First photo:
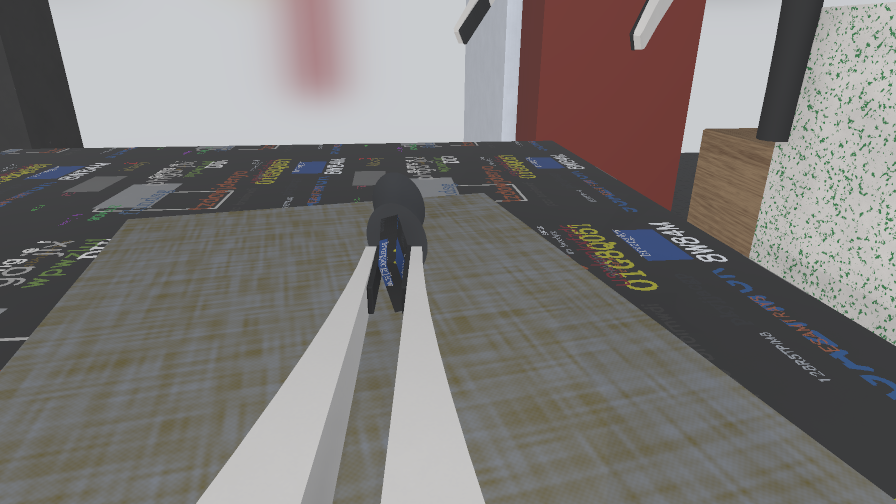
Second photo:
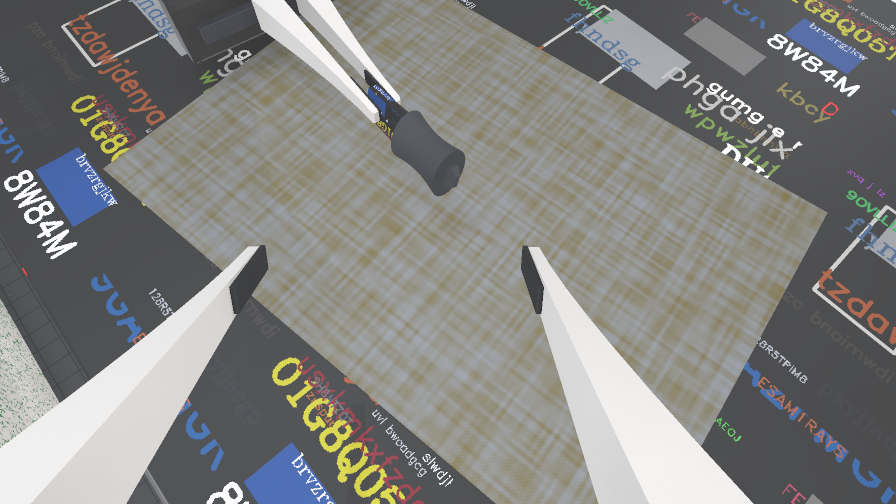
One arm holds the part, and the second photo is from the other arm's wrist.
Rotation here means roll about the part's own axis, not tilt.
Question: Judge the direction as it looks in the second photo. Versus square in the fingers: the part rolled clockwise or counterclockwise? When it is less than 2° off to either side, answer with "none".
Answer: clockwise
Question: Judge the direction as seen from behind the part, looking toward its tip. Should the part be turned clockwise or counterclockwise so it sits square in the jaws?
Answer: clockwise
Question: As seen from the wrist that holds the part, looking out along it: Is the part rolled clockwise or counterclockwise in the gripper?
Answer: counterclockwise
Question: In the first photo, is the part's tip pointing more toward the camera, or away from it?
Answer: away
